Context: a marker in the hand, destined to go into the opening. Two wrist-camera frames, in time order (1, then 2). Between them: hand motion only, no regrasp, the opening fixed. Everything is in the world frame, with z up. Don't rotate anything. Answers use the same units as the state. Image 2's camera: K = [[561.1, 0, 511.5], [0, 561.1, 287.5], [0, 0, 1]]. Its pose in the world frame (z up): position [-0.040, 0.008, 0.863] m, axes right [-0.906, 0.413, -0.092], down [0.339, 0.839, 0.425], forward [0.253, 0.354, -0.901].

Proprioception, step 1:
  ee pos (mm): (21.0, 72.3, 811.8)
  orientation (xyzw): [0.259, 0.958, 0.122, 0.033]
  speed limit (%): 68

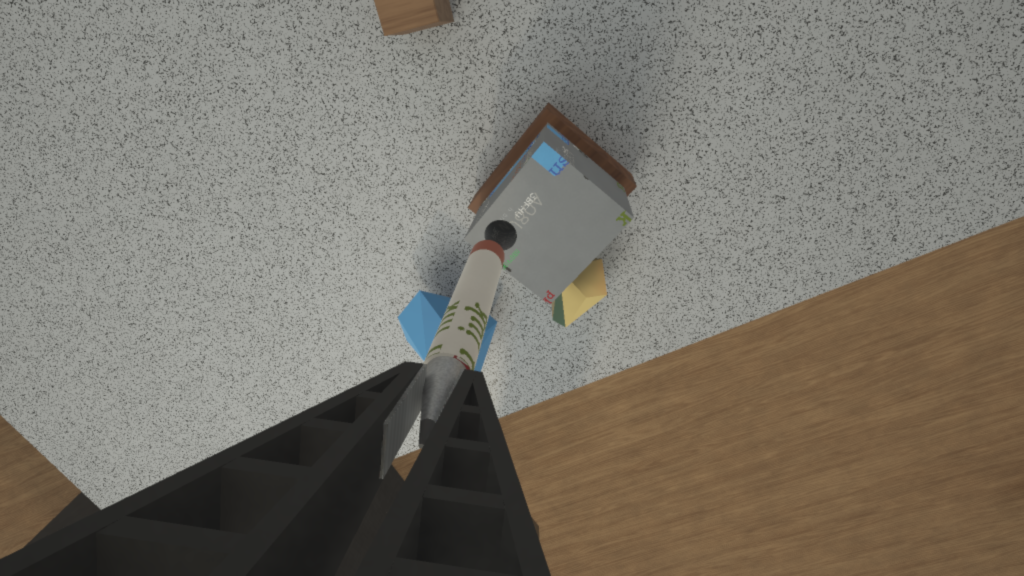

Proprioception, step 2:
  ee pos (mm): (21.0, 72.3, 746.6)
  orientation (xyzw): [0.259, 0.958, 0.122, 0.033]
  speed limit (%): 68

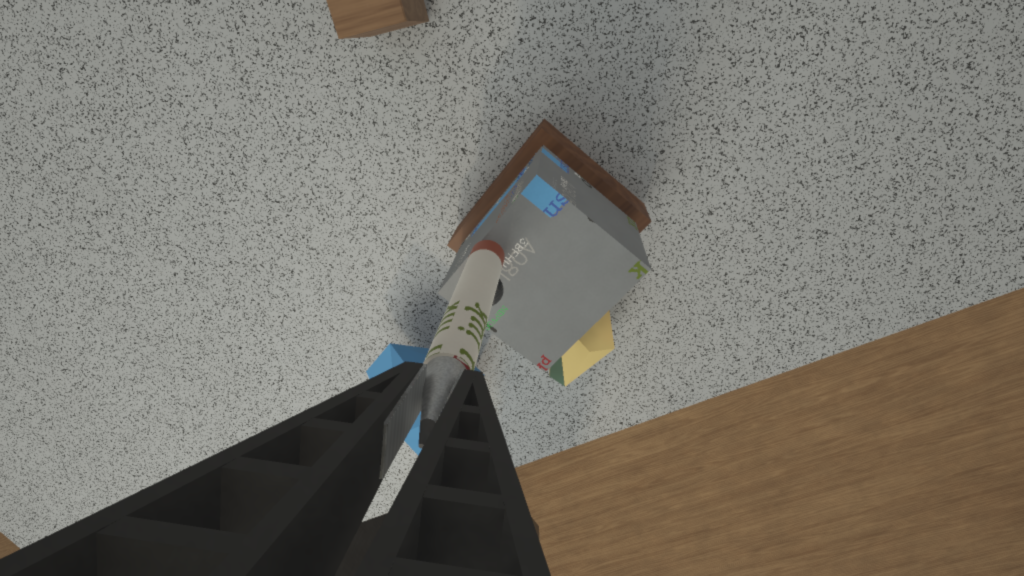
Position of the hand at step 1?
(21.0, 72.3, 811.8)
